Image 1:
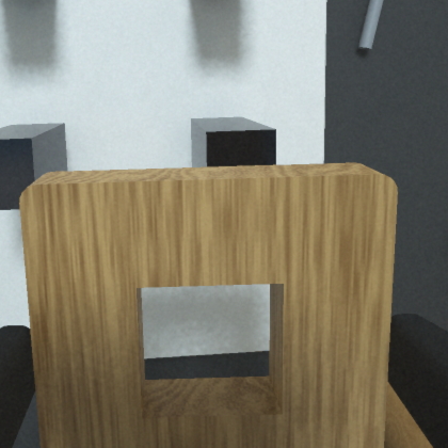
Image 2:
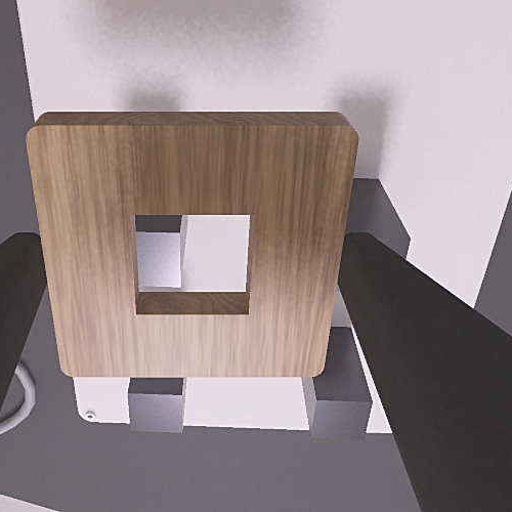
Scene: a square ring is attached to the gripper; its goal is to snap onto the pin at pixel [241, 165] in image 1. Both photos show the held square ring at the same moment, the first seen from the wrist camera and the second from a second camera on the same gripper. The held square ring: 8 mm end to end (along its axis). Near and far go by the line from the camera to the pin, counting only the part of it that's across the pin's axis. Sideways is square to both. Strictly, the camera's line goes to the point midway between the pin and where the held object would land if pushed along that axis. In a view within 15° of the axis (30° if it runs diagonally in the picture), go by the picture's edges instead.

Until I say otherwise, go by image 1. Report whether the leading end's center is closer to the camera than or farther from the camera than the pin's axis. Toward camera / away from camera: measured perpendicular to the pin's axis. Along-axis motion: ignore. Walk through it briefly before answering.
Image 1: leading end at (206, 320), pin at (241, 165)
Image 2: leading end at (192, 246), pin at (148, 260)
Let g be the gap along the axis, d the offset away from image 1's camera, and s the offset to the right in image 1
s ≈ -21.8 mm
In image 1 it looks 14.1 mm out along the axis: 0.31 g + 0.89 d + 0.34 s = 14.1
In image 2 it looks -4.7 mm out along the axis: 0.56 g - 0.66 d + 0.51 s = -4.7
Solving: g = 28.3 mm, d = 14.3 mm
Answer: farther

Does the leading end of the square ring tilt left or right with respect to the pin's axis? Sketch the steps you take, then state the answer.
Leading end at (206, 320)
10 mm back along its center line: (212, 361)
If it were straight, that would be at (215, 359)
The difference has a component of 3.4 px left
At about 6.35 px/mm, that's 3.4 / 6.35 = 0.5 mm
Its tail end leans asin(0.5 / 10) = 3° that way, so its leading end points right
Answer: right

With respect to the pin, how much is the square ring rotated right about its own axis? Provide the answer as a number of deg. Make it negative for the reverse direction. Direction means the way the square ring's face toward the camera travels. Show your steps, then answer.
Across its leading end, its midline runs from (48, 325) to (363, 316)
Matched to the pin, that would run from (48, 325) to (363, 316)
So it's rolled about 0°
Answer: 0
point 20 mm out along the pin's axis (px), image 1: (265, 186)
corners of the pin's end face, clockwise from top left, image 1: (206, 131), (276, 129), (276, 197), (207, 201)
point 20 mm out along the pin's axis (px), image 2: (138, 305)
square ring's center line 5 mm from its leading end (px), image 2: (192, 259)
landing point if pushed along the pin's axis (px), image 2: (197, 186)
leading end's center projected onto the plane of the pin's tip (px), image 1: (190, 253)
